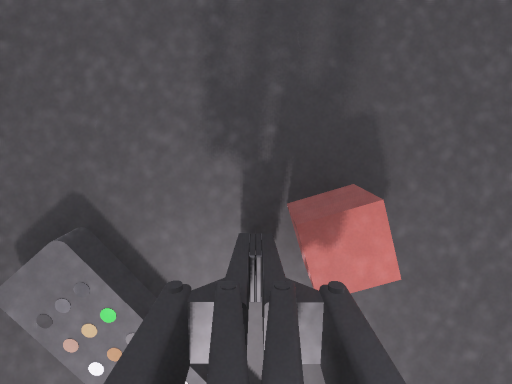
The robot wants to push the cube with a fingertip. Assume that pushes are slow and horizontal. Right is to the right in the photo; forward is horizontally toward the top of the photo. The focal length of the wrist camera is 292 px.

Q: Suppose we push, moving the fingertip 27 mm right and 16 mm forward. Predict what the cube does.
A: It slides, and turns clockwise by about 15° (seen from above).

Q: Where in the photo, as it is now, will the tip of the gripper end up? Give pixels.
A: [314, 220]

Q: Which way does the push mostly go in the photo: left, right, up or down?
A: right

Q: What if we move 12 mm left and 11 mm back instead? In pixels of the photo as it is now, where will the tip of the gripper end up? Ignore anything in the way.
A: [230, 274]

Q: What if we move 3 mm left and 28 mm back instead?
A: [250, 308]
